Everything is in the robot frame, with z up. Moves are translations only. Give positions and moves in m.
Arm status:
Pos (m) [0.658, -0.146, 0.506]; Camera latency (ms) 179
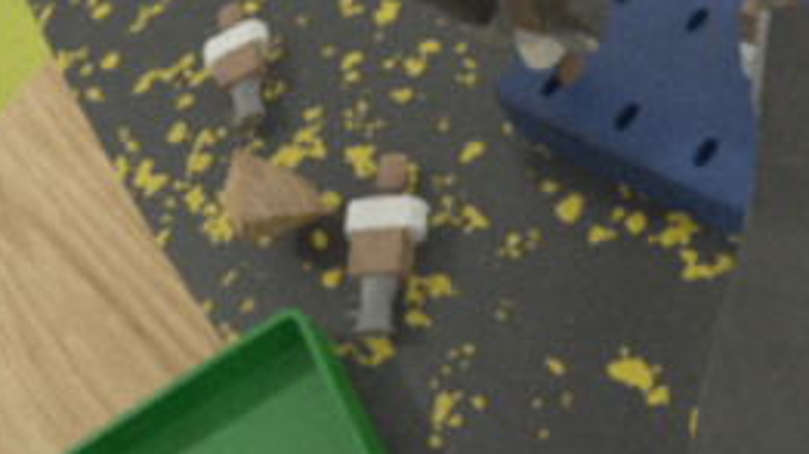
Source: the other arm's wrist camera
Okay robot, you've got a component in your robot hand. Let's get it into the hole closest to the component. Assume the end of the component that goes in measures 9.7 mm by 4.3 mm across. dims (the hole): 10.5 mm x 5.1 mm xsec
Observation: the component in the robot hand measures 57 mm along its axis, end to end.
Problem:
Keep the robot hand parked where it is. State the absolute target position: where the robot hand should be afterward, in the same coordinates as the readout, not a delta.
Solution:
[0.658, -0.146, 0.506]
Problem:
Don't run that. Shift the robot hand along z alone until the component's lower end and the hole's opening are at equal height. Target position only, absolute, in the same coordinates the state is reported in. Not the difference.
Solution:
[0.658, -0.146, 0.503]
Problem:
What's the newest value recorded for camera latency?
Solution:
179 ms
